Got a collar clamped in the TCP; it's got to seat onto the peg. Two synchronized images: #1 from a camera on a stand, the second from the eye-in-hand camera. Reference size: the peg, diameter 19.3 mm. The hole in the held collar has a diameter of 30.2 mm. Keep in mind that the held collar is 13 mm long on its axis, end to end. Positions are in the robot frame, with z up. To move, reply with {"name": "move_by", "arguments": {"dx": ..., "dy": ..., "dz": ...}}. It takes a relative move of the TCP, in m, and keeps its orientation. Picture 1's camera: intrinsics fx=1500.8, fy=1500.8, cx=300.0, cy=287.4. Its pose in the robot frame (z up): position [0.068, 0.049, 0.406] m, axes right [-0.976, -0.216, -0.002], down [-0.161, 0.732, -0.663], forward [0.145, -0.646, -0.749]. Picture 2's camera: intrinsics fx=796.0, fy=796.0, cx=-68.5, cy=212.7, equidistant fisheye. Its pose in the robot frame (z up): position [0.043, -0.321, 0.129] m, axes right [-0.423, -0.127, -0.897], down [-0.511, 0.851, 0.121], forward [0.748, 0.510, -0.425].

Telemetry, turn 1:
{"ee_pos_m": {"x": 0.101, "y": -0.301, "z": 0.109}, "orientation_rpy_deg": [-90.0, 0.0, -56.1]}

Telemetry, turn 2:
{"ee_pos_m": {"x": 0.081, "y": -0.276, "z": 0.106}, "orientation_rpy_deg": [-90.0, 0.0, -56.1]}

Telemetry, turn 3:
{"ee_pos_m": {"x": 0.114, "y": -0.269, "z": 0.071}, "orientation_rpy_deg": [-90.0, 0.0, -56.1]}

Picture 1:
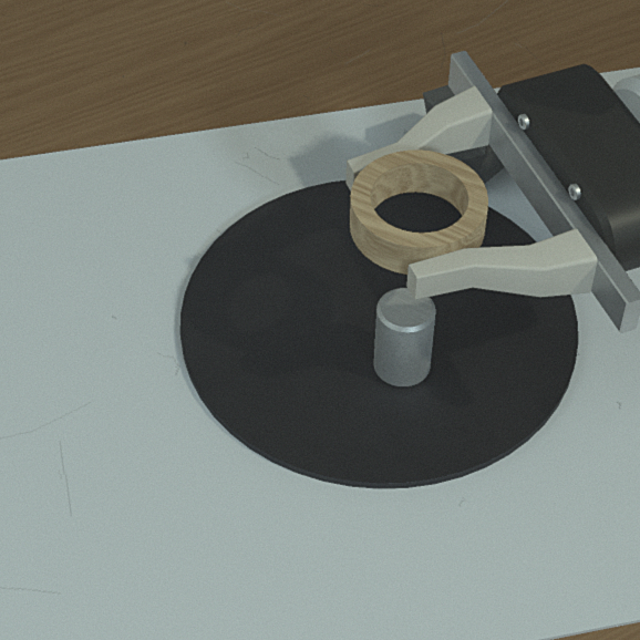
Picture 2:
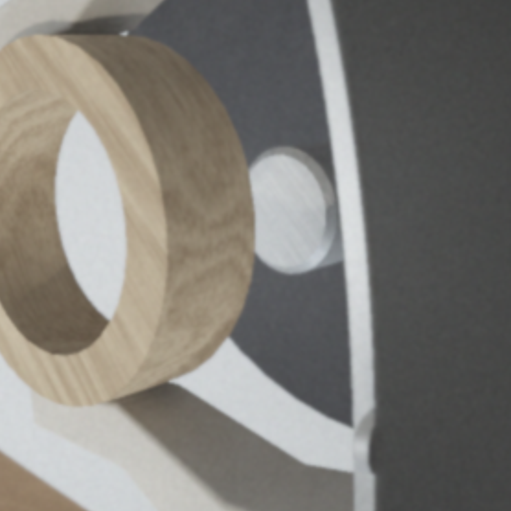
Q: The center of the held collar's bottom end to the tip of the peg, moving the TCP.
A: {"name": "move_by", "arguments": {"dx": 0.001, "dy": 0.005, "dz": -0.033}}

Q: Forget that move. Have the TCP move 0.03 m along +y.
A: {"name": "move_by", "arguments": {"dx": 0.000, "dy": 0.030, "dz": 0.000}}
